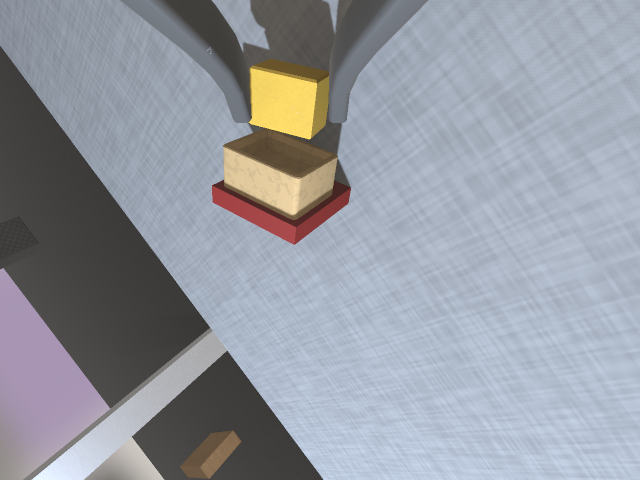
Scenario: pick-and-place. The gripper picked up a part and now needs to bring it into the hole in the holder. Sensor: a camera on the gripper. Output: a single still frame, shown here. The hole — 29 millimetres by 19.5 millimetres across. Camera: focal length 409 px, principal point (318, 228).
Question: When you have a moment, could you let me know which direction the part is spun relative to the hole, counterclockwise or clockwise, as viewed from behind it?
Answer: Counterclockwise

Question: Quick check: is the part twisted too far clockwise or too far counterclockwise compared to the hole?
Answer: counterclockwise

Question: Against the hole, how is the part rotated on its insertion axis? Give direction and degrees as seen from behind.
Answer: Anticlockwise 13°

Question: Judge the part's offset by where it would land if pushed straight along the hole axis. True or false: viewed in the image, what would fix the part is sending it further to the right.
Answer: False

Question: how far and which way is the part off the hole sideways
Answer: 1.8 mm right

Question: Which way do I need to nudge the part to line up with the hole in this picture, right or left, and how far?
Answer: Left, 1.8 mm

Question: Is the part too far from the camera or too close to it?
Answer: Too far from the camera, by 2.4 mm.

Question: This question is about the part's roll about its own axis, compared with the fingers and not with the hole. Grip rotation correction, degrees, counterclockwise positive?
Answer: +20°
